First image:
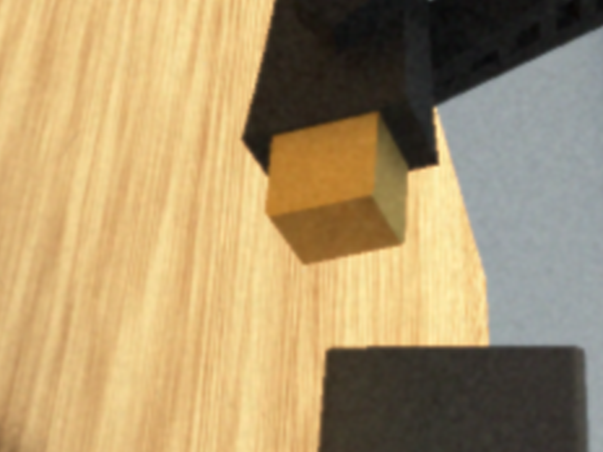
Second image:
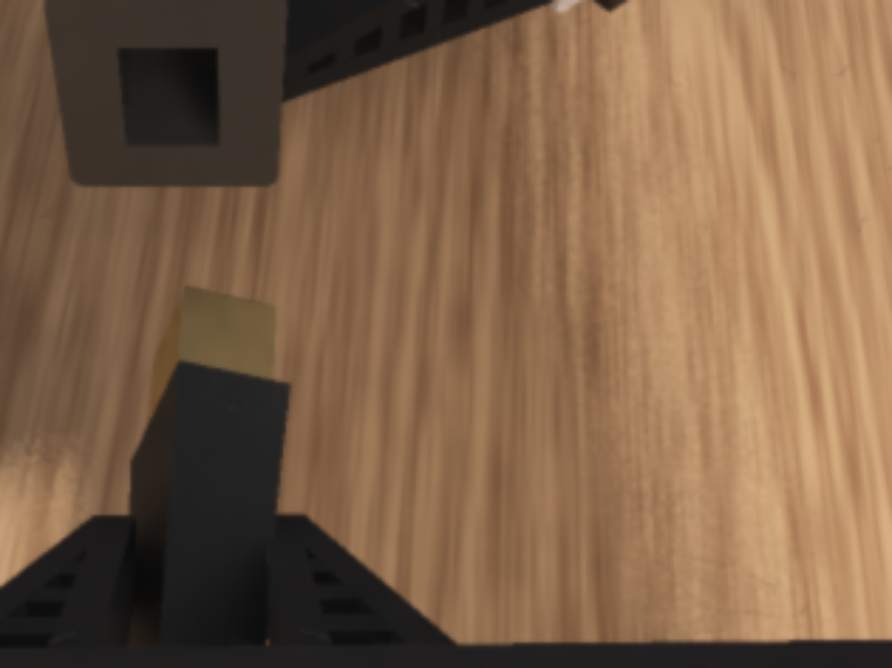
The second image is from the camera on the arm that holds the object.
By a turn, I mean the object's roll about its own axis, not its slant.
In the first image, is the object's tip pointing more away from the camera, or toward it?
Toward
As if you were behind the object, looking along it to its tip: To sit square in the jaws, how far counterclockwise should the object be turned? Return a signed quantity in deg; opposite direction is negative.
16
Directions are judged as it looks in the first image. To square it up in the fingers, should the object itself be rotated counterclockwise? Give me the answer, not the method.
No
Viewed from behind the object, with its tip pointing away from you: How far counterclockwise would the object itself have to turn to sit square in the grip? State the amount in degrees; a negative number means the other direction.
16
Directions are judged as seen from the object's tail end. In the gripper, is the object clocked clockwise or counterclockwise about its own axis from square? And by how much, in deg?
16° clockwise
